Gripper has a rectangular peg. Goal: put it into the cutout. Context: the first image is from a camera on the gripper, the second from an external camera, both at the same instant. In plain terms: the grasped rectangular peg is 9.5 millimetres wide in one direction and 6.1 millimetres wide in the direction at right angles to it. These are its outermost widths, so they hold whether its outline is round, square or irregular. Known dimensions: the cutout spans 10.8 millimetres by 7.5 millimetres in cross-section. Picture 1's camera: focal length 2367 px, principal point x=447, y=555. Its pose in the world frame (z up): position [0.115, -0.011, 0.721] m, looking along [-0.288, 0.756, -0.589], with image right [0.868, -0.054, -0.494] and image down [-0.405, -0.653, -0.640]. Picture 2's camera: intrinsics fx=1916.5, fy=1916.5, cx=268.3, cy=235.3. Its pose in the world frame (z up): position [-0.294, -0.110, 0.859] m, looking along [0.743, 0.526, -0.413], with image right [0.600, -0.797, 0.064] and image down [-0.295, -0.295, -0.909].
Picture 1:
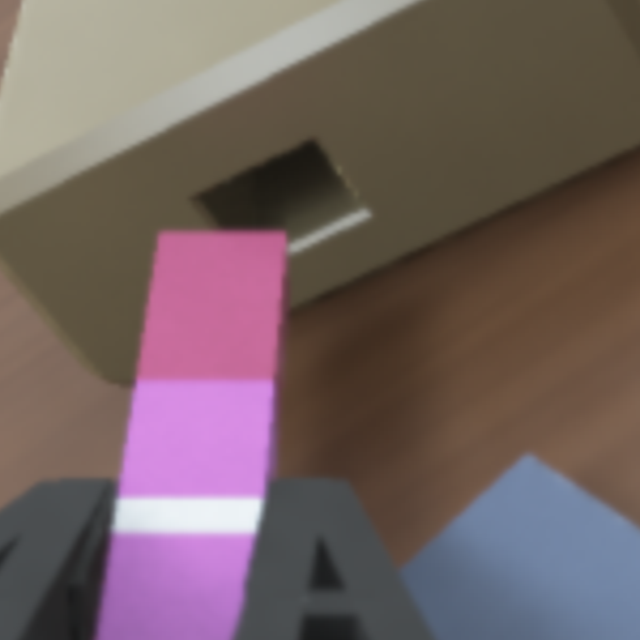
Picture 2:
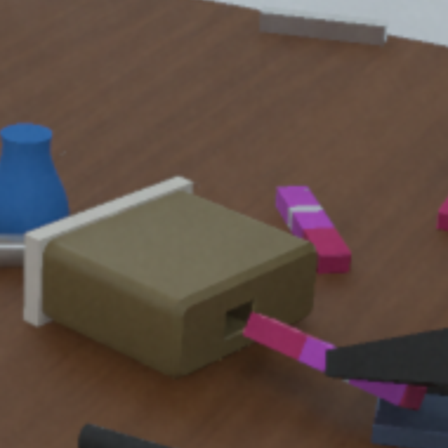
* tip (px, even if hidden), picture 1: x=226, y=261
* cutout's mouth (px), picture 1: x=280, y=206
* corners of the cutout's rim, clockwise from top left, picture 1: x=196, y=200, x=313, y=142, x=363, y=212, x=248, y=268
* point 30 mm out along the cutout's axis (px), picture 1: x=257, y=452
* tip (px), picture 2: x=256, y=326
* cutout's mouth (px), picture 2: x=239, y=319
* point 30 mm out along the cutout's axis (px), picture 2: x=330, y=360
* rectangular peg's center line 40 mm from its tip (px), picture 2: x=381, y=382
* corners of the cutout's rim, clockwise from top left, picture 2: x=226, y=312, x=254, y=300, x=252, y=325, x=225, y=339
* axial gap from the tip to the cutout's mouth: 0.79 cm
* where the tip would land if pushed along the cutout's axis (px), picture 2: x=232, y=315
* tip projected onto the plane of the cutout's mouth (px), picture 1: x=233, y=202
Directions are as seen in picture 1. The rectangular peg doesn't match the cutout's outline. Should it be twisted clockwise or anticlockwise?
anticlockwise
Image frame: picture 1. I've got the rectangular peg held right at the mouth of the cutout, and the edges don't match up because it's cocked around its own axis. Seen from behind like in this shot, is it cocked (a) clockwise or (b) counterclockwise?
a
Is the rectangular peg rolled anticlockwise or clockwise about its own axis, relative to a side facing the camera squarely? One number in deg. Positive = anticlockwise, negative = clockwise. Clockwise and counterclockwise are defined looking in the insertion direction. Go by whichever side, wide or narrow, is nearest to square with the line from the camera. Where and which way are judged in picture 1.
9
